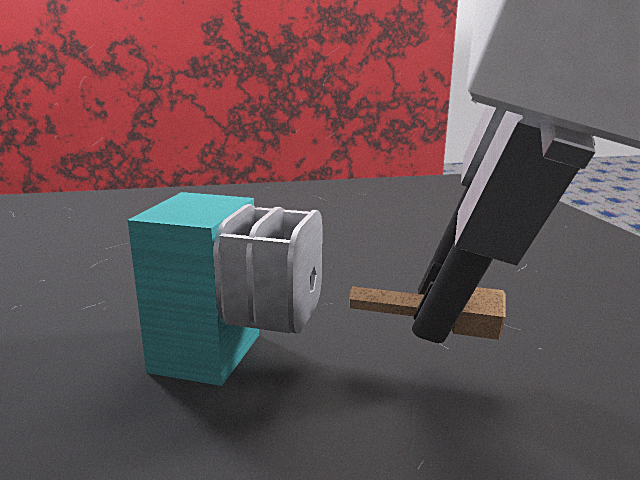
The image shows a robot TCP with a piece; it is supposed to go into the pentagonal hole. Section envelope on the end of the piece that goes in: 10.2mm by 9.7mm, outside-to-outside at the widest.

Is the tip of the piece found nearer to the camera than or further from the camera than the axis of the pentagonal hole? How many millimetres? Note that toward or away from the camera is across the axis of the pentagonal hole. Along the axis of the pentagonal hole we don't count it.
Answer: 9.8 mm further

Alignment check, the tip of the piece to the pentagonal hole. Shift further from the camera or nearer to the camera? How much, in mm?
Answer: 9.8 mm nearer

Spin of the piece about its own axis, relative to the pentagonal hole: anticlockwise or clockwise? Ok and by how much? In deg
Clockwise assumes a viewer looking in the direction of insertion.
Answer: 22° anticlockwise

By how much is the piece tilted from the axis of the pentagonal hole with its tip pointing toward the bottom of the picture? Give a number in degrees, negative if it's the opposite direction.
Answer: 0

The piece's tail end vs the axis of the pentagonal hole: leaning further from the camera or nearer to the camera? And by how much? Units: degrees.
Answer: 0°

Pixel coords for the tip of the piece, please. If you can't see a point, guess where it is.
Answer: (350, 296)

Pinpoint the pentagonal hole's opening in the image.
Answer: (312, 280)

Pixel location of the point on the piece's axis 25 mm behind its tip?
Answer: (405, 303)

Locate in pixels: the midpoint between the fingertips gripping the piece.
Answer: (431, 312)

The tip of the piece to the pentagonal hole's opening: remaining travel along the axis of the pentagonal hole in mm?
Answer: 16.2 mm

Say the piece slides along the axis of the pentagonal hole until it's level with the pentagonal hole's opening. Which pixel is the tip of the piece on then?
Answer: (316, 292)

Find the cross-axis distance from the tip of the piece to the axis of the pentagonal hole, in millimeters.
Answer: 11.1
